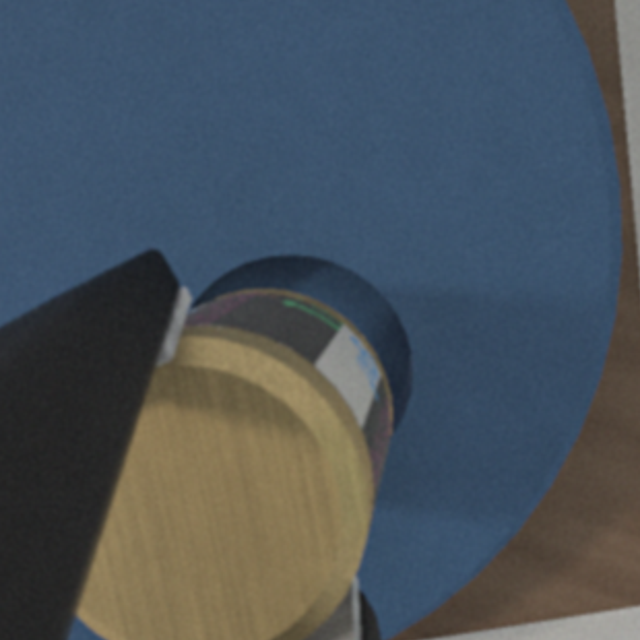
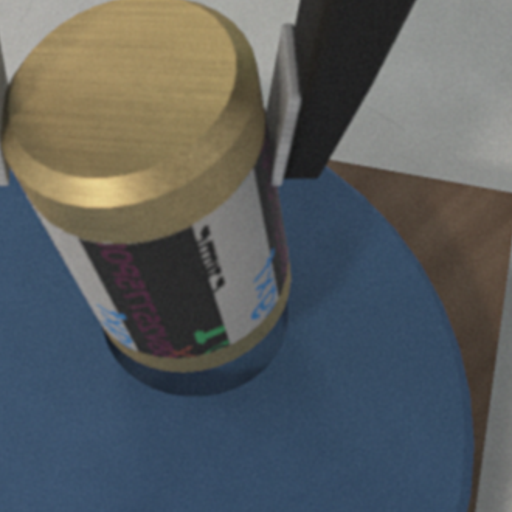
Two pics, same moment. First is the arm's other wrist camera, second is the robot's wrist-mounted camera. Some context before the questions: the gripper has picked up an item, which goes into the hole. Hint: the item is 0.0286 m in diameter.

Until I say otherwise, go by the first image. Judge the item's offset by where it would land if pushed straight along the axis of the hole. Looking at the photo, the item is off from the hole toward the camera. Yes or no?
No
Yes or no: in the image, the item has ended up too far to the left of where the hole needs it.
Yes
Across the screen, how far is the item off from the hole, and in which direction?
2 mm to the left
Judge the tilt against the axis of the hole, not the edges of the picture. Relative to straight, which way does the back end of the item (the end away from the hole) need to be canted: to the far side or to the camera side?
Far side
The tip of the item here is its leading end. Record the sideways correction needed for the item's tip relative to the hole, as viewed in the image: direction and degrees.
Left, 6°
